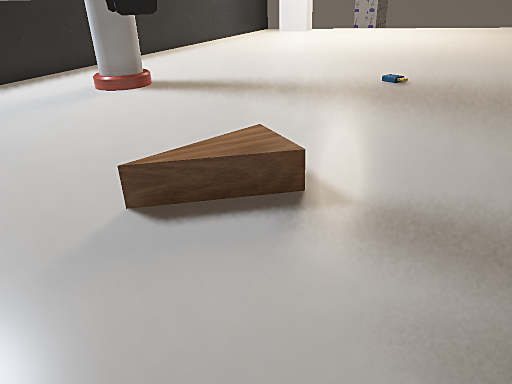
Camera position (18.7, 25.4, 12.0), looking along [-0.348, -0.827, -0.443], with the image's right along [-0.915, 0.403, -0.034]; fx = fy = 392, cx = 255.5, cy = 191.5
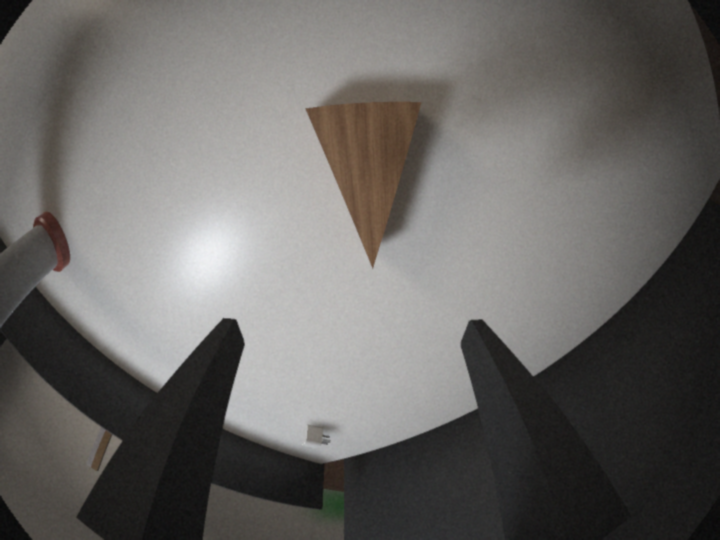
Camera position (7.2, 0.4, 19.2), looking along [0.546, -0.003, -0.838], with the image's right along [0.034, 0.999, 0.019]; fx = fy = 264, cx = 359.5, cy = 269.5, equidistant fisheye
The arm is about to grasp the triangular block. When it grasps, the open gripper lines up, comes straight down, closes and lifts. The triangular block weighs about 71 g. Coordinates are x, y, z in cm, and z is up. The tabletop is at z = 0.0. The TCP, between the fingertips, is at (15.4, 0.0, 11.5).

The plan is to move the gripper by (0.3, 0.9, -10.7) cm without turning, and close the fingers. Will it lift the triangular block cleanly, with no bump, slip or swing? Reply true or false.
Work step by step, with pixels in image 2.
Open fingertips: (300, 232) and (429, 234)
Their height above the table: 0.8 cm
Way in: clear.
The fingers overlap it by 2.2 cm from their tips.
Width at the pads: 1.7 cm
Once gripped, the pads press on it about 15° from head-on.
Weight: about 71 g
Center of mass: (366, 160), 5.7 cm horizontally from the middle of where it's gripped
The pads can hold that.
Answer: true

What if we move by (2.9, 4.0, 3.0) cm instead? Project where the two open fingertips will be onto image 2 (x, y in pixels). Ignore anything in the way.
(332, 424) and (535, 401)

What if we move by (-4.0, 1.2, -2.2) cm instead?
(257, 224) and (488, 228)

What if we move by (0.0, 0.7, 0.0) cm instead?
(254, 330) and (478, 329)

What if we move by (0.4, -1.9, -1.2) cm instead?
(219, 318) and (419, 322)
